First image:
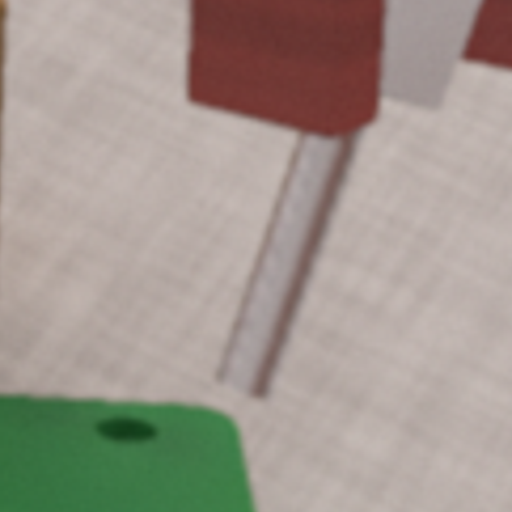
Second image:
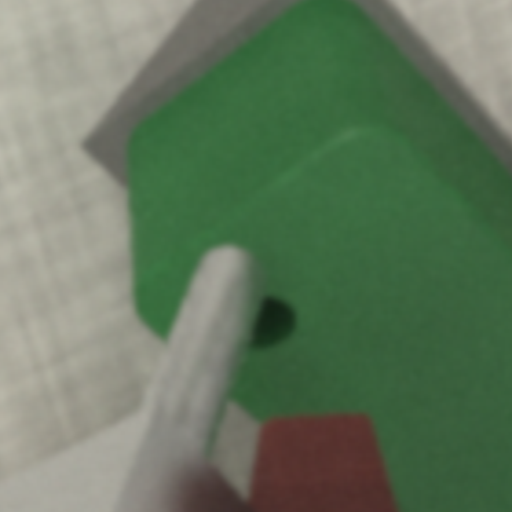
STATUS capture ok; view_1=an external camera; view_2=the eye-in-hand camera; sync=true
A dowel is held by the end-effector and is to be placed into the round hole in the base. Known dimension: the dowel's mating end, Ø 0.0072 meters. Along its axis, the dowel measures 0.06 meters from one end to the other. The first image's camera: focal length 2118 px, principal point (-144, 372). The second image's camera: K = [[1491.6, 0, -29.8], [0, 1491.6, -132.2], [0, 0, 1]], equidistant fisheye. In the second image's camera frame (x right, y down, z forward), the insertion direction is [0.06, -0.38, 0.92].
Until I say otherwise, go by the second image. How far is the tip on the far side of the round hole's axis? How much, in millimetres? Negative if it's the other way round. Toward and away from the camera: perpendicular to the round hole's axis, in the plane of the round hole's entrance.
-14
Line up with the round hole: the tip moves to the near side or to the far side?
far side
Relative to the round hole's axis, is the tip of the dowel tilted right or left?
right
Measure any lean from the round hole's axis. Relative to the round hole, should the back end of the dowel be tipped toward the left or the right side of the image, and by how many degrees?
Toward the right side, 15 degrees
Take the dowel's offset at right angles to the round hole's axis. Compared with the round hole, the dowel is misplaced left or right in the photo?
Left
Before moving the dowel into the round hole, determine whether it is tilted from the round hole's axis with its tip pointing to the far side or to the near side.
far side
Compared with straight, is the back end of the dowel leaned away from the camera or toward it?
Toward the camera
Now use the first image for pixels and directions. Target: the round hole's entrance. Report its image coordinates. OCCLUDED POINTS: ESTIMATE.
(126, 429)
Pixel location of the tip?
(244, 388)
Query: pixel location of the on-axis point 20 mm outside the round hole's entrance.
(138, 272)
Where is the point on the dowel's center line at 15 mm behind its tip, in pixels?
(286, 266)
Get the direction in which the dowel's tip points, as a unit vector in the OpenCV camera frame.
[-0.28, 0.93, 0.24]
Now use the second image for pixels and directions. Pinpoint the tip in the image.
(231, 277)
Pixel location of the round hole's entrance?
(262, 323)
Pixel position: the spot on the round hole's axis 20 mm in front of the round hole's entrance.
(281, 449)
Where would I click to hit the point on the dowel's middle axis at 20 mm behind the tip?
(189, 394)
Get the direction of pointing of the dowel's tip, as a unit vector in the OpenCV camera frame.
[0.34, -0.29, 0.90]
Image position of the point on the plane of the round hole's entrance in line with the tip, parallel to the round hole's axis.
(225, 229)
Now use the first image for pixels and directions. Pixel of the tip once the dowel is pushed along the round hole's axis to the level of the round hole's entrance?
(237, 453)
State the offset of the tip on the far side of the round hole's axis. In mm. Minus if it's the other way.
-4
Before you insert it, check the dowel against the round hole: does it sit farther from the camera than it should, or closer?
Closer
